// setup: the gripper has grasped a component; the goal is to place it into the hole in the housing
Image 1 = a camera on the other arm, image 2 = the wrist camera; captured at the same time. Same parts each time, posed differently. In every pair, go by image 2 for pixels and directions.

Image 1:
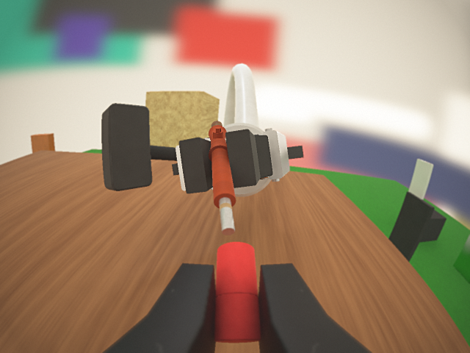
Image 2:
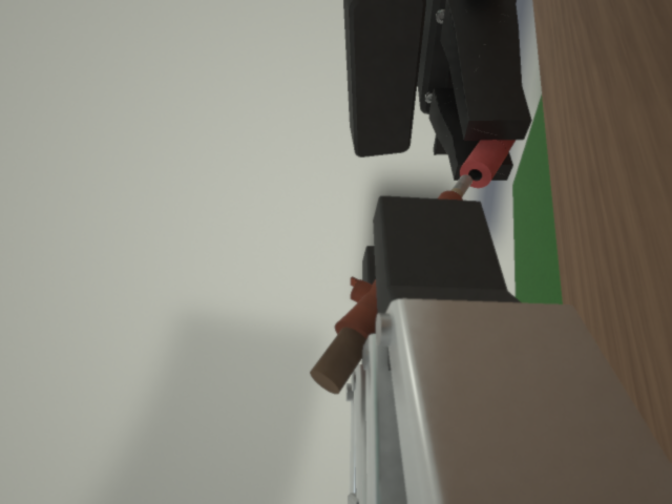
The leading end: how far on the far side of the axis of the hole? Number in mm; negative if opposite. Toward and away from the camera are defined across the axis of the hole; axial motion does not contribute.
-1.7
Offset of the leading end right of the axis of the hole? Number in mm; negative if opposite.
-1.4

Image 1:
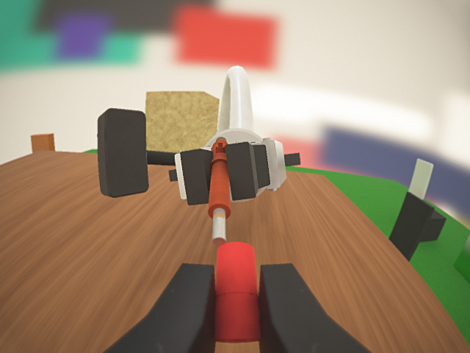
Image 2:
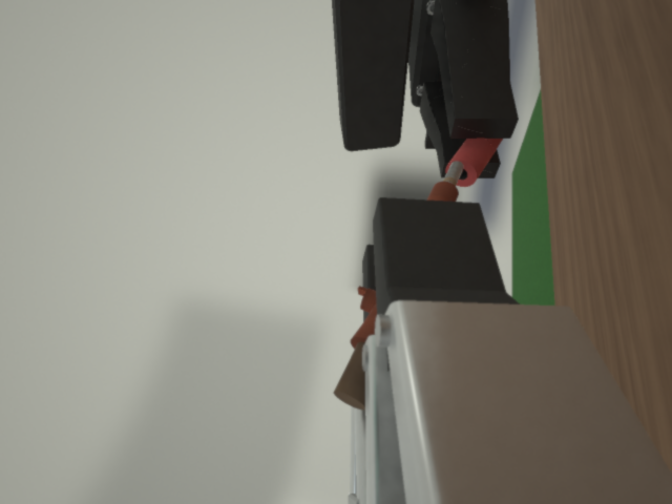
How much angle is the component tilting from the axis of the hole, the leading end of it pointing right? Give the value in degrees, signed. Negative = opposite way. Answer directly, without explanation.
-7.0
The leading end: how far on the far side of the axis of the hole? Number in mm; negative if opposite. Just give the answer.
-4.1

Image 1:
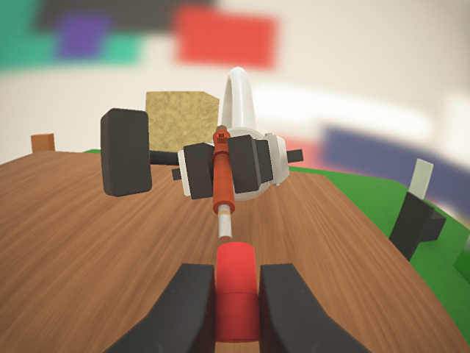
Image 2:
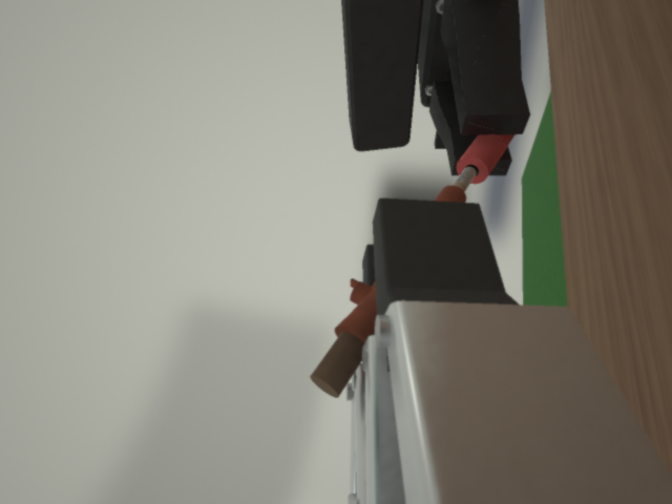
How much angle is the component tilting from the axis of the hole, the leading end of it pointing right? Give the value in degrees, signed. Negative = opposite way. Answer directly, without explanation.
-0.7
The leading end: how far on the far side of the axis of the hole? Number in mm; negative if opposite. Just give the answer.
-3.0

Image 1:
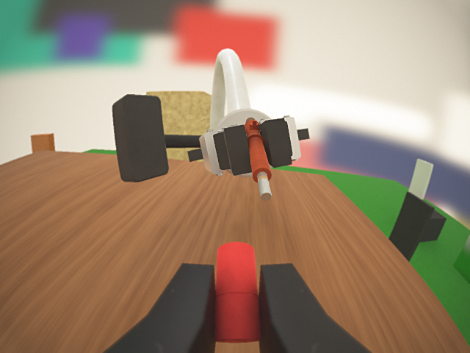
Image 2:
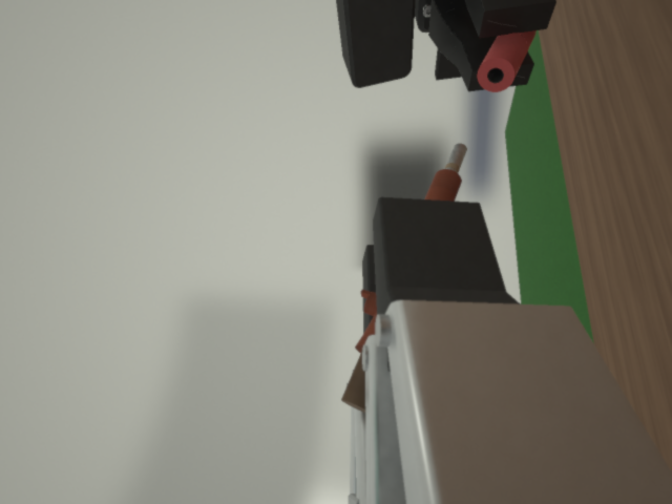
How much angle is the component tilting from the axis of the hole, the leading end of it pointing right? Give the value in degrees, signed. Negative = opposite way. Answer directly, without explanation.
-4.1
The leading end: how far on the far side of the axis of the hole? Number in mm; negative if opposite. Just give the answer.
10.5
